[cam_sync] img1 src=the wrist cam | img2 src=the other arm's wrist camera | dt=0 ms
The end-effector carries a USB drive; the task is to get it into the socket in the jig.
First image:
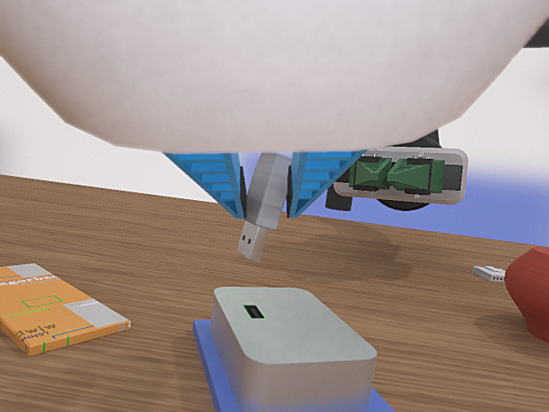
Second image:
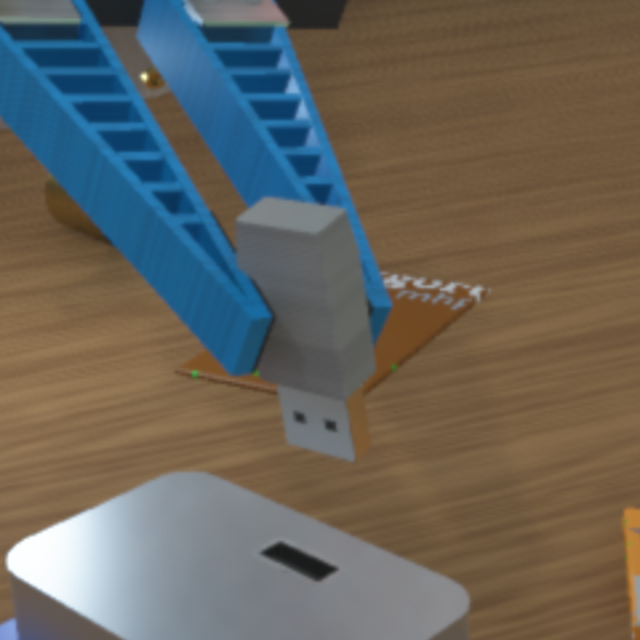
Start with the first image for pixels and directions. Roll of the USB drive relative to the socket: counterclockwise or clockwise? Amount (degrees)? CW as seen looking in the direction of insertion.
Counterclockwise, 8°
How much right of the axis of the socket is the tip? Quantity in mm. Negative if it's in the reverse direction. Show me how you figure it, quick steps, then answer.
Tip at (247, 256), socket at (253, 311)
Gap along the axis ≈ 19.2 mm
Pushed straight in, it lands at (241, 307)
Its miss has a component of 12.3 px left
Scale that way ≈ 2.78 px/mm
Offset = 12.3 / 2.78 = 4.4 mm
So: -4.4
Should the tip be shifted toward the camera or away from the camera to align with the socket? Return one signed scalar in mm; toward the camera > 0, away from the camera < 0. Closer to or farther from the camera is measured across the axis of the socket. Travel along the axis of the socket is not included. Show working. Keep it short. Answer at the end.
The first image: tip at (247, 256), socket at (253, 311)
The second image: tip at (329, 445), socket at (298, 561)
Let g be the gap along the axis, d the offset away from the first image's camera, and s the offset to the right in the first image
s ≈ -4.4 mm
In the first image it looks 18.8 mm out along the axis: 0.93 g + 0.36 d + 0.01 s = 18.8
In the second image it looks 16.5 mm out along the axis: 0.85 g - 0.45 d - 0.25 s = 16.5
Solving: g = 19.4 mm, d = 2.3 mm
So: 2.3
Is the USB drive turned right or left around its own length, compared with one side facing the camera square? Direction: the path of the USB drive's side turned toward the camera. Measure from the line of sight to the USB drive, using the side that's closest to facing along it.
Right
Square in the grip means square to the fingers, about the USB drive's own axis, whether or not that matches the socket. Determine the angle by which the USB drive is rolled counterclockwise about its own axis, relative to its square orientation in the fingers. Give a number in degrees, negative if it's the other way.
26
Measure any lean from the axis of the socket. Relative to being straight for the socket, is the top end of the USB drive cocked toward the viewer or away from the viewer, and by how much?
Away from the viewer, 4°
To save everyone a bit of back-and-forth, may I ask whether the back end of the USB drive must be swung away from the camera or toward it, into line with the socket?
Toward
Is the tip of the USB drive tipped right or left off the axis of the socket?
Left
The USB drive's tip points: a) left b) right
a
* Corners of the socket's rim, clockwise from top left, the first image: (242, 305), (255, 305), (265, 318), (251, 318)
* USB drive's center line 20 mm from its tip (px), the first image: (263, 202)
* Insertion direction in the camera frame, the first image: [-0.12, 0.99, 0.11]
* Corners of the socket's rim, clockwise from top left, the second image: (258, 553), (280, 541), (340, 569), (318, 582)
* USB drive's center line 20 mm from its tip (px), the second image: (309, 327)
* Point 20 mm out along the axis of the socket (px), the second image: (294, 442)
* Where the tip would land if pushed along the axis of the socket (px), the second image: (332, 560)
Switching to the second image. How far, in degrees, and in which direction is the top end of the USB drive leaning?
7° to the left
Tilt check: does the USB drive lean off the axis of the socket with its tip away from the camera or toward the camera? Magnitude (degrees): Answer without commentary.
Away, 9°
